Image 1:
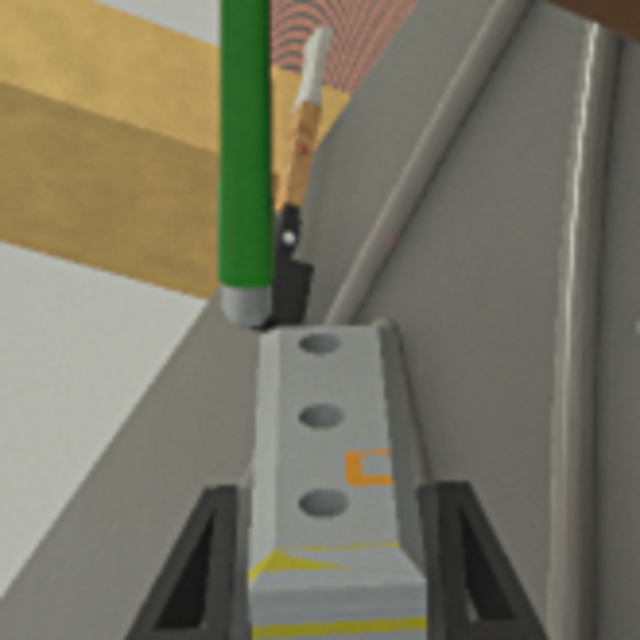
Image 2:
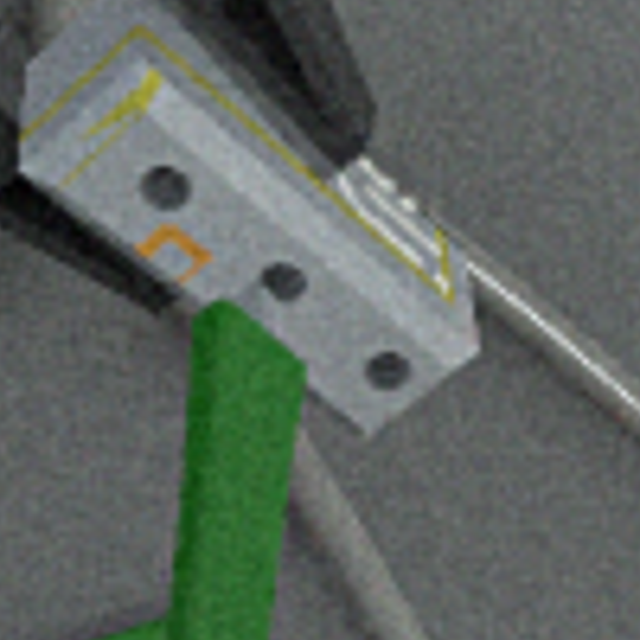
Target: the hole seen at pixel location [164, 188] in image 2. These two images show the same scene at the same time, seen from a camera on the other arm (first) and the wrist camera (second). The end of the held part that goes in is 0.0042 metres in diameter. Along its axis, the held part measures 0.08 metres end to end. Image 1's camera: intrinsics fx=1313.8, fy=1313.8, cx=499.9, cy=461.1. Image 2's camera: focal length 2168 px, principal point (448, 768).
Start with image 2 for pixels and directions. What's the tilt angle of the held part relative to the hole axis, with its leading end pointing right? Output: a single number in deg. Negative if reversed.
+6
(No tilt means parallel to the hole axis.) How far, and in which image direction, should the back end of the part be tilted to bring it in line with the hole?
6° to the right
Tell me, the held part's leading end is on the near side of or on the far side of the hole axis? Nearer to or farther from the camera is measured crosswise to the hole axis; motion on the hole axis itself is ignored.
Near side
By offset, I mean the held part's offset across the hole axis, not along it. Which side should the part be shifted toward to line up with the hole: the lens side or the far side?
the far side
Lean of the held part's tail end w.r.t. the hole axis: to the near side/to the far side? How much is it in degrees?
0 degrees
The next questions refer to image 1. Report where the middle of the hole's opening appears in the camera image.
(324, 503)
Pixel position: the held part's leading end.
(247, 316)
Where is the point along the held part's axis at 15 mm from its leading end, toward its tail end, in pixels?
(246, 164)
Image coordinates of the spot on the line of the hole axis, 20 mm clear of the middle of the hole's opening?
(314, 319)
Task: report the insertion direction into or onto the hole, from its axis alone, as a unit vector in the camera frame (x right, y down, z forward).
[-0.04, 0.81, 0.58]
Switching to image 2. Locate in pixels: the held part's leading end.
(255, 301)
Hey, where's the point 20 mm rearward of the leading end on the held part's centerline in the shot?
(238, 455)
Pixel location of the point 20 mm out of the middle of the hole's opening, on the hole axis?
(166, 326)
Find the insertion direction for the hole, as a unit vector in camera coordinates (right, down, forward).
[-0.09, -0.76, 0.65]
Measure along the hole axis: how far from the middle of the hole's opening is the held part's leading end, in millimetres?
17.8 mm
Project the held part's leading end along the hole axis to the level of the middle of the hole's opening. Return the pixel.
(248, 180)
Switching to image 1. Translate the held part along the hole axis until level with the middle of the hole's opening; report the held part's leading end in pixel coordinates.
(261, 476)
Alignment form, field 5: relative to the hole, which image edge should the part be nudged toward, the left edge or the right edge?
Right edge
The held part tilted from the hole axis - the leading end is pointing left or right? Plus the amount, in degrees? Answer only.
4 degrees left
